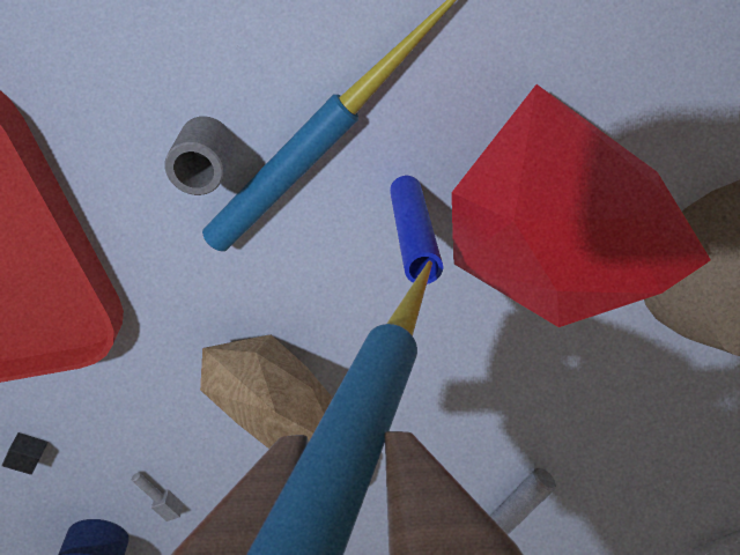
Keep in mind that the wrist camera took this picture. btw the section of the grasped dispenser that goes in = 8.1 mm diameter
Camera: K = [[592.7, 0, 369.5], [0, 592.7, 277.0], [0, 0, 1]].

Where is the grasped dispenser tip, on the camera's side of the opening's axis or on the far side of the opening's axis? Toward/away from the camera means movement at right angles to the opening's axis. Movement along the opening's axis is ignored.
camera's side
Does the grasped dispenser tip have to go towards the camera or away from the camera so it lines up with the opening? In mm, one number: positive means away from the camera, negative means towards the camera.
1.9
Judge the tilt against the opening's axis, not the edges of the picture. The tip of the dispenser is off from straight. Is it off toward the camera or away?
away
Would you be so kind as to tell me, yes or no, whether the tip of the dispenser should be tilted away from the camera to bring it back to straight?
No
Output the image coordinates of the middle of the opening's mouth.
[423, 268]
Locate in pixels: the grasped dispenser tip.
[429, 263]
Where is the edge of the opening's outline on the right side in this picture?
[438, 265]
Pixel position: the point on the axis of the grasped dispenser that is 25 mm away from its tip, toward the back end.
[415, 295]
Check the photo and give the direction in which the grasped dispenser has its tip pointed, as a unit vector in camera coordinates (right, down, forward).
[0.25, -0.38, 0.89]
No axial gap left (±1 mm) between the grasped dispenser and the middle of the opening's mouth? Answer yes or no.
yes
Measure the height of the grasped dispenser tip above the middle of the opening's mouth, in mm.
0.4
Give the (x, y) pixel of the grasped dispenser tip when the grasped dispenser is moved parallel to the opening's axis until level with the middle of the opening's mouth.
[429, 262]
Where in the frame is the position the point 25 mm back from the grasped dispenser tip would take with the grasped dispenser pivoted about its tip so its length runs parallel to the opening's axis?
[441, 311]
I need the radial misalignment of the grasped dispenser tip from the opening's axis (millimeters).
3.0
